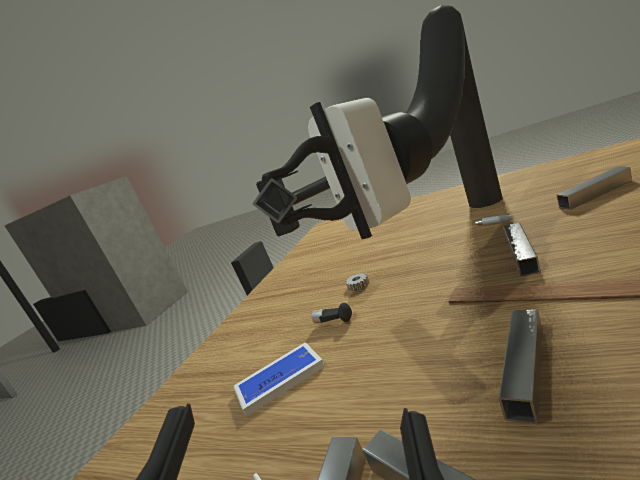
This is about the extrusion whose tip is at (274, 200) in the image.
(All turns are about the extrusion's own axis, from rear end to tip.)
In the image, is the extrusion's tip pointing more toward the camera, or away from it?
Toward
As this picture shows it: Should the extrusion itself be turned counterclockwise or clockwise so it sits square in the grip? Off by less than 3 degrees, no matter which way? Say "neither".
Clockwise
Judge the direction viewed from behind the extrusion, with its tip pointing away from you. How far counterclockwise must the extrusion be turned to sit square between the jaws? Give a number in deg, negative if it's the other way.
+30.8
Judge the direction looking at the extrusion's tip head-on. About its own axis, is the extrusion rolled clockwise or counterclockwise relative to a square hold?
Counterclockwise
